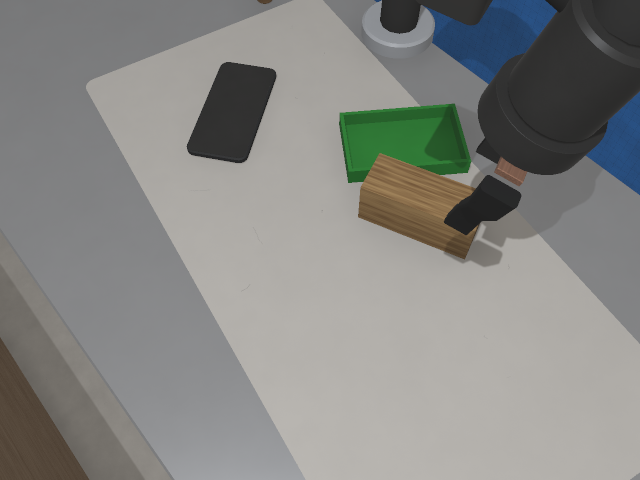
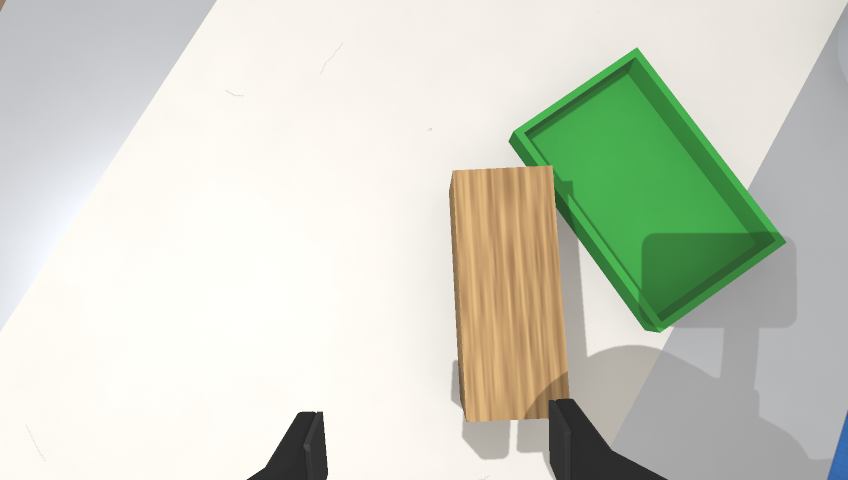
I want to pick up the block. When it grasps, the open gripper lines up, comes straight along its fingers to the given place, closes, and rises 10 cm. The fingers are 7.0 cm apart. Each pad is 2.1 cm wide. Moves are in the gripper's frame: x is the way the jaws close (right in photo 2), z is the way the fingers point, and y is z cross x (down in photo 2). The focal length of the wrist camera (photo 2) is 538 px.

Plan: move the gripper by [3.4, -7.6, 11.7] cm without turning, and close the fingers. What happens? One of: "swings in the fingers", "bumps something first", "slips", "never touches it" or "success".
success
